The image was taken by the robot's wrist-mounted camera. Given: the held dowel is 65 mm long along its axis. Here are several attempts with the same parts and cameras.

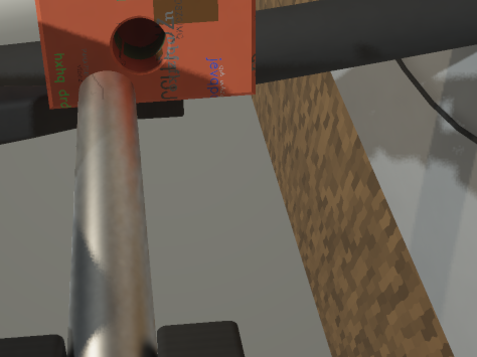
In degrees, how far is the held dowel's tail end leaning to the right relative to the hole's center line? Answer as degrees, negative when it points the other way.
4

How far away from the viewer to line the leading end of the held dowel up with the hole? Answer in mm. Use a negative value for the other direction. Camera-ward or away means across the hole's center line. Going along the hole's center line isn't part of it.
-8.8

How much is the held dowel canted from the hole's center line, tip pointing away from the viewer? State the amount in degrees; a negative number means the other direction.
-19
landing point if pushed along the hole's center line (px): (108, 82)

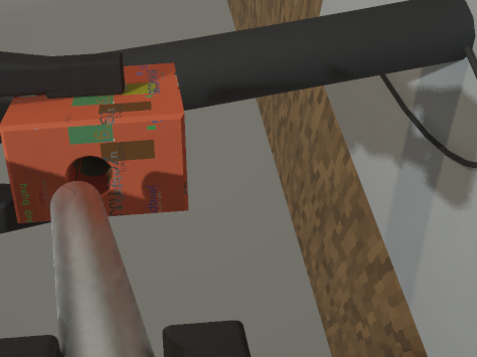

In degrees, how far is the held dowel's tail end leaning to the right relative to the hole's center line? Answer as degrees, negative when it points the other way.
8

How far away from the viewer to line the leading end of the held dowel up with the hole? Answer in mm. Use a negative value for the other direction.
4.0

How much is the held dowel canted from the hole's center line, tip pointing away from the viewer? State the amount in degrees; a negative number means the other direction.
15
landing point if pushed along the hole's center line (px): (83, 163)

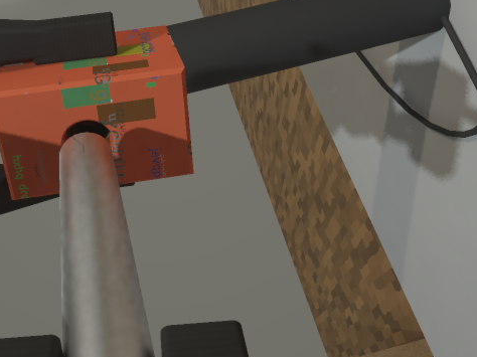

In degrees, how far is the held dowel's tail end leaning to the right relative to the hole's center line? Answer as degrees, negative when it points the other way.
4

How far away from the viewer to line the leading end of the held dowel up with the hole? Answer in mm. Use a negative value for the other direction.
3.2

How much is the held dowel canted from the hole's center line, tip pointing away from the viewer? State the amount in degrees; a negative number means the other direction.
1
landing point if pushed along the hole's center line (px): (86, 131)

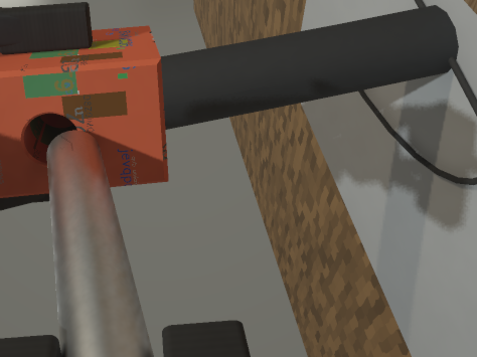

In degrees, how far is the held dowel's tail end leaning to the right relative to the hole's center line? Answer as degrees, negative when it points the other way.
9

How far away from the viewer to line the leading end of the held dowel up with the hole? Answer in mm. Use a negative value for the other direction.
-1.8

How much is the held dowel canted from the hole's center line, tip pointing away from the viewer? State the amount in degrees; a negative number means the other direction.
-3
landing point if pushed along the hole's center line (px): (74, 151)

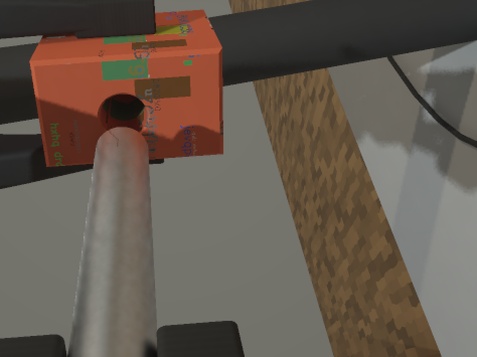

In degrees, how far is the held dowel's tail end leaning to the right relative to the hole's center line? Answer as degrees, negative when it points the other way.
0

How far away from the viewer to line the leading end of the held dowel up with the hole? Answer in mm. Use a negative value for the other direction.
0.0

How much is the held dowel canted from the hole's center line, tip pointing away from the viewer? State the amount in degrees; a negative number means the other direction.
0
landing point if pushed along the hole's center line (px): (123, 116)

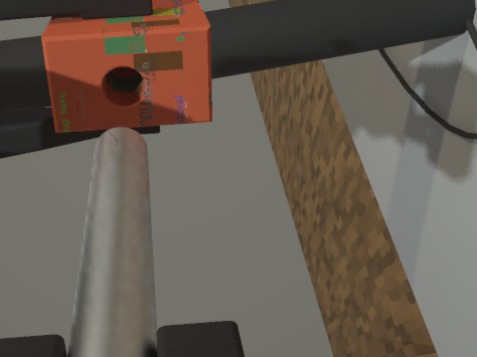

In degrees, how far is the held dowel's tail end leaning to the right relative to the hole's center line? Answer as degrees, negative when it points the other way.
0

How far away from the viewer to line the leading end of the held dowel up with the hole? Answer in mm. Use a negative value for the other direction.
0.0

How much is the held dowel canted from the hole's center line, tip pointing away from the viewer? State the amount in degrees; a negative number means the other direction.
0
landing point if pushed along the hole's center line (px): (123, 87)

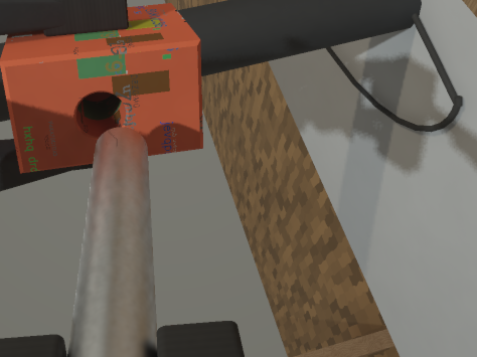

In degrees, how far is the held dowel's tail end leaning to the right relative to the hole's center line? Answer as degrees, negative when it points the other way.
-7

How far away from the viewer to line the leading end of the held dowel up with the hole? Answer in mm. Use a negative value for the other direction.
-3.0

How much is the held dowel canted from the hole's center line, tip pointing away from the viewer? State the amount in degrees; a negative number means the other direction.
1
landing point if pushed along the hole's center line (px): (115, 124)

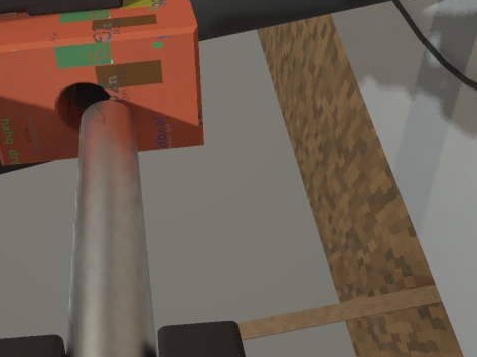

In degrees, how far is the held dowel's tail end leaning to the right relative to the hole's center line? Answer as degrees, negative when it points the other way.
2

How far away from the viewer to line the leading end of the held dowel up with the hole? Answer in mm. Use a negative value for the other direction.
-2.2

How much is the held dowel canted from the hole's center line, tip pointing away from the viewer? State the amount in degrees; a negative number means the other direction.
-1
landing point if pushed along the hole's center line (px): (108, 118)
